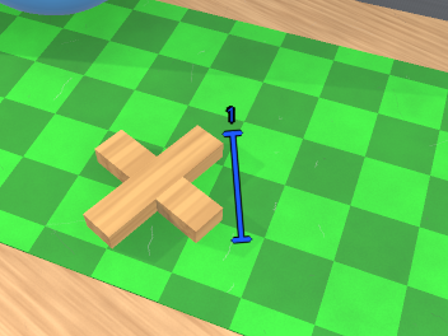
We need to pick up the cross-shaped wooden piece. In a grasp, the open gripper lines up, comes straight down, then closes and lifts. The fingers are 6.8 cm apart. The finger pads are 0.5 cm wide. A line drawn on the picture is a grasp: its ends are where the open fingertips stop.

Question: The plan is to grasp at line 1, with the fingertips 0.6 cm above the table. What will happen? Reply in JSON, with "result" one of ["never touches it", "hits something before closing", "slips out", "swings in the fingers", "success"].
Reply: {"result": "never touches it"}
